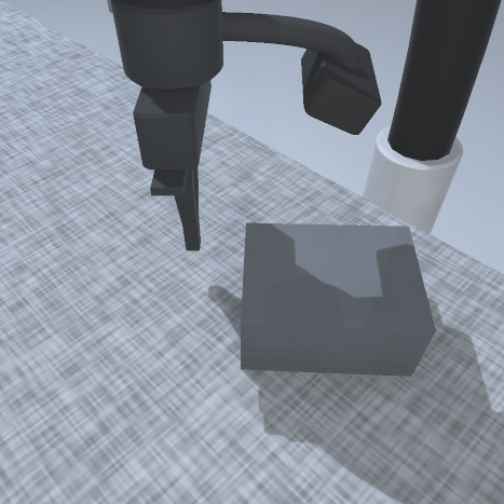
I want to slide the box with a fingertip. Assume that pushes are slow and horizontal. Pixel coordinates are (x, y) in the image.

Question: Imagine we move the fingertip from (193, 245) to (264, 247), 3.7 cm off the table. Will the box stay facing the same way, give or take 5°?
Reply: No
